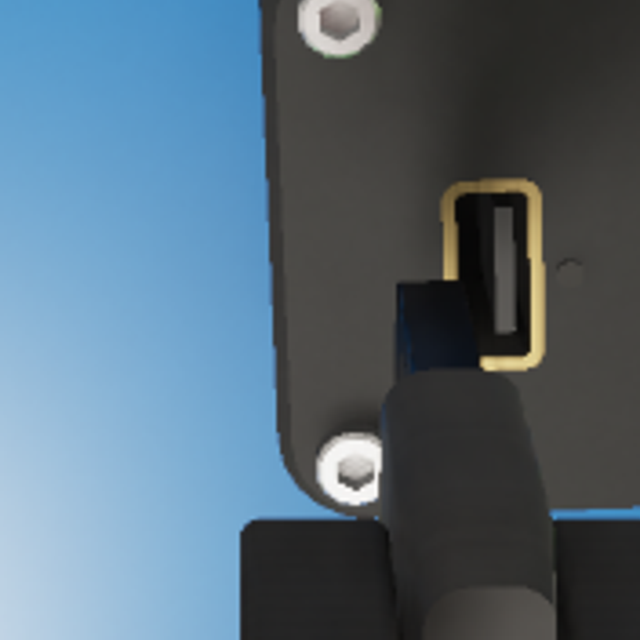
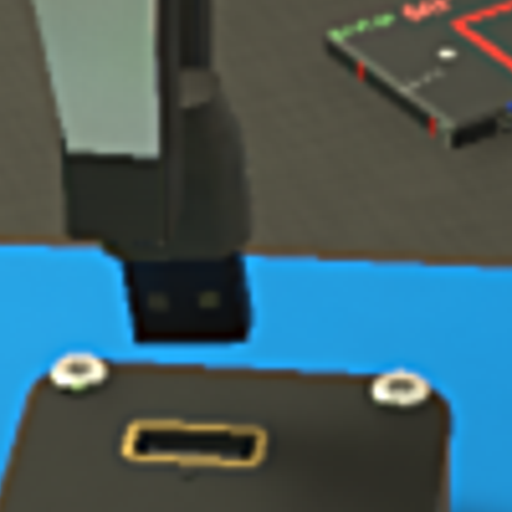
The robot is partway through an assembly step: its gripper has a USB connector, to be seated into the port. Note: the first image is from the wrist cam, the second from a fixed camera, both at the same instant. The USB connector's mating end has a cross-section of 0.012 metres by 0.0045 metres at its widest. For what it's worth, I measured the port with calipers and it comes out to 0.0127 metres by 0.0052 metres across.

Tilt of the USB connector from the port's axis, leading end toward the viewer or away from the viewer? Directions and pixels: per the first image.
Toward

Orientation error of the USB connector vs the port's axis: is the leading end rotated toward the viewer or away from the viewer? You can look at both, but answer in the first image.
Toward

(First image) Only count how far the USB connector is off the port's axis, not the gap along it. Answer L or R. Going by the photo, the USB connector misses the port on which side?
L

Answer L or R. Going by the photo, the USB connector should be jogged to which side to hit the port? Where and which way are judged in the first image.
R
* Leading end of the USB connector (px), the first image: [427, 356]
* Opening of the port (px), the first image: [493, 275]
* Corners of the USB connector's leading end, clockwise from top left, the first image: [396, 279], [463, 278], [458, 431], [392, 432]
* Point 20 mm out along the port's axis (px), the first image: [530, 422]
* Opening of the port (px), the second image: [194, 443]
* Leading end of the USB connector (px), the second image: [194, 334]
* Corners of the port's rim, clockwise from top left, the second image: [137, 426], [259, 433], [252, 461], [130, 454]
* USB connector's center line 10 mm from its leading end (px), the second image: [181, 253]
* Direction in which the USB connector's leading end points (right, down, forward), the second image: [0.21, 0.77, 0.60]
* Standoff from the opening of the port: 9.9 mm
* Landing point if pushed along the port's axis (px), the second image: [196, 413]
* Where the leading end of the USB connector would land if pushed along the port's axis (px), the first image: [415, 287]
